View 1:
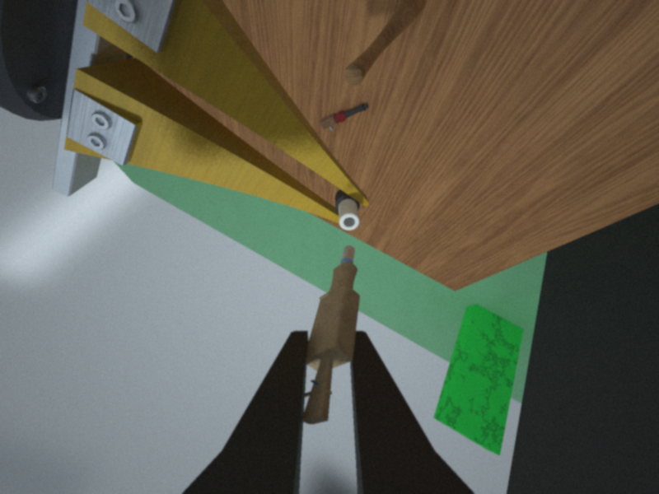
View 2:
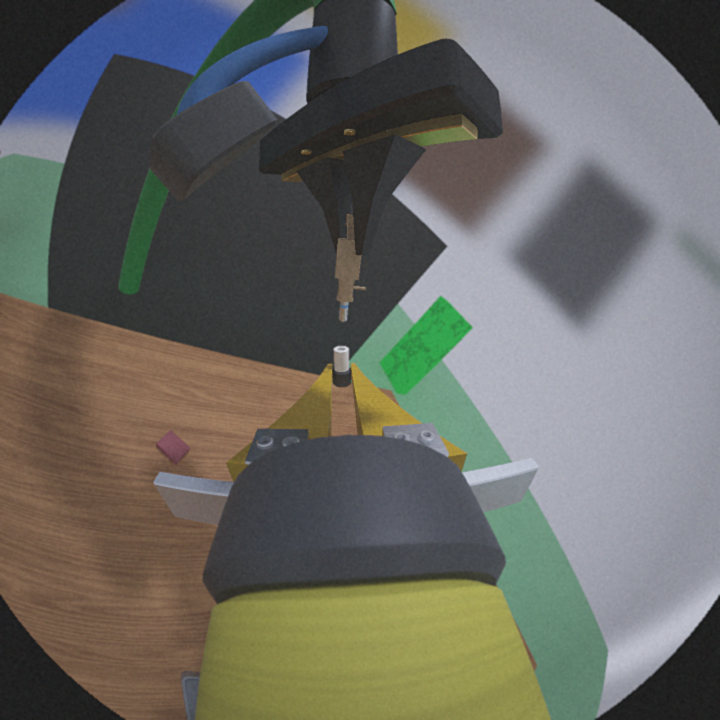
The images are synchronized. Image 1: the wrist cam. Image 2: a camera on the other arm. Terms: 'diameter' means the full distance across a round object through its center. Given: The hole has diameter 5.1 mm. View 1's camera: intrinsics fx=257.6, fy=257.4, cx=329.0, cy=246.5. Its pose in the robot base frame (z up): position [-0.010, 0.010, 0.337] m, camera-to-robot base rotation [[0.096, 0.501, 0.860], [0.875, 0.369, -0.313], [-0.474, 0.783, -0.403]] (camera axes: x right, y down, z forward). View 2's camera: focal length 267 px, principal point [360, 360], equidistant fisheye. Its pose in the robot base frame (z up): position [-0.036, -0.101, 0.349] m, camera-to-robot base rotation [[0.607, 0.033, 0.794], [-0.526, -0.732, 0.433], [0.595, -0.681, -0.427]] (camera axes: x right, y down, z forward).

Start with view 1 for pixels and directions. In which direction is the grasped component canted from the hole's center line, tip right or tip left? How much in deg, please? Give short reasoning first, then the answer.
Tip at [349, 249]
50 mm back along its center line: [323, 377]
If it were straight, that would be at [362, 384]
The difference has a component of 38.1 px left
At about 4.26 px/mm, that's 38.1 / 4.26 = 8.9 mm
Its back end leans asin(8.9 / 50) = 10° that way, so its tip points right
Final answer: Right, 10°

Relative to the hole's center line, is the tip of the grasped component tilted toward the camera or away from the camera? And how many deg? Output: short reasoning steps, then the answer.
If it were straight, the grasped component would be seen about 39° from end-on
It's seen about 37° from end-on
Its back end leans 39 - 37 = 2° toward the camera, so its tip points away from the camera
Final answer: Away, 2°
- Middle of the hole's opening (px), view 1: [349, 222]
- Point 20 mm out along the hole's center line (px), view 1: [352, 251]
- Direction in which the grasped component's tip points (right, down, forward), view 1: [0.18, -0.59, 0.79]
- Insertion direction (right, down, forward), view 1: [0.00, -0.62, 0.78]
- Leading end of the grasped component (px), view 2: [342, 319]
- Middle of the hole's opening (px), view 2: [341, 348]
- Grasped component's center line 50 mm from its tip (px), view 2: [351, 231]
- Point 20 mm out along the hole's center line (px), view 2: [340, 316]
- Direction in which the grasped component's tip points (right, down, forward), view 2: [-0.11, 0.82, 0.56]
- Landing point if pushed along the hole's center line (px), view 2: [343, 348]
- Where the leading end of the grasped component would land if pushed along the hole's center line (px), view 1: [346, 224]

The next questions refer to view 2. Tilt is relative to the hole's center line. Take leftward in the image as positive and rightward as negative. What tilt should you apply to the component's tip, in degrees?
-5°

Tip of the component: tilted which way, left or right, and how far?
5° to the left
